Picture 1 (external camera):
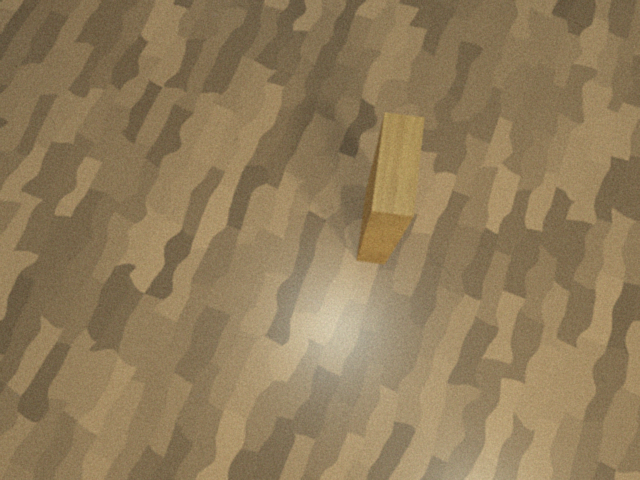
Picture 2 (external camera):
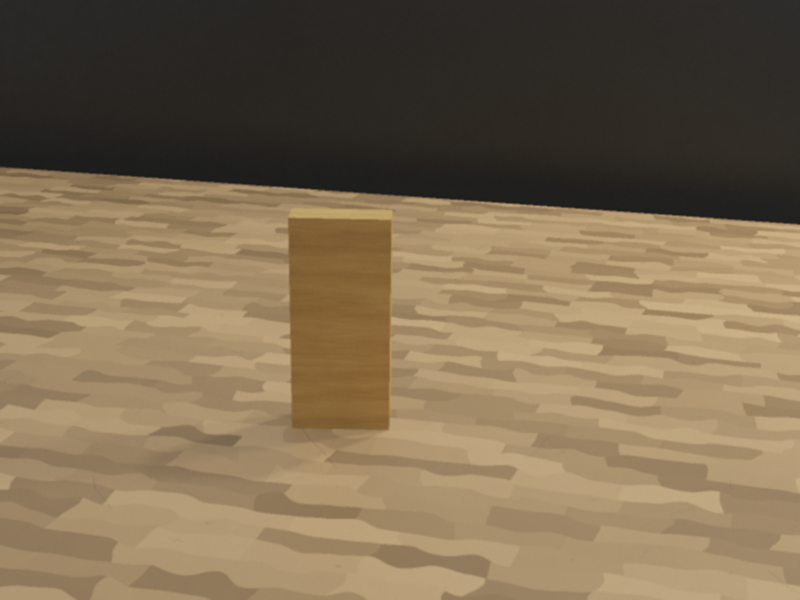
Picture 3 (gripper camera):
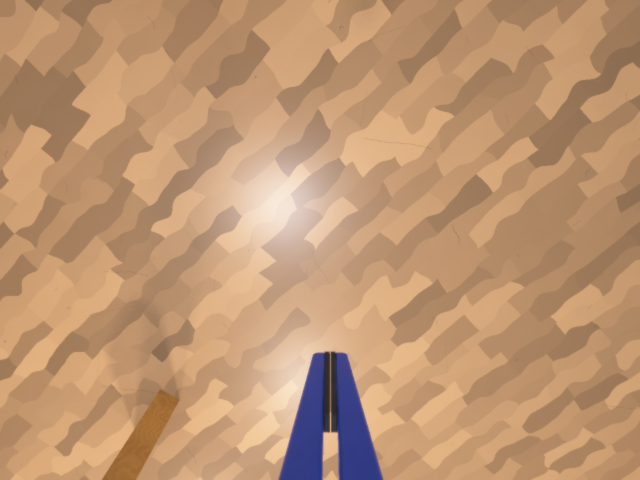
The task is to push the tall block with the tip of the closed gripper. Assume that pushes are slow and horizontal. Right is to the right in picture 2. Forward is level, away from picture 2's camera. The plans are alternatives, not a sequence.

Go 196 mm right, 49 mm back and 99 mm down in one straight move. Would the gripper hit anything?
Yes.

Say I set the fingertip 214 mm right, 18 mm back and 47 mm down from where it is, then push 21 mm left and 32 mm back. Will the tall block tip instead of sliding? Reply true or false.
true
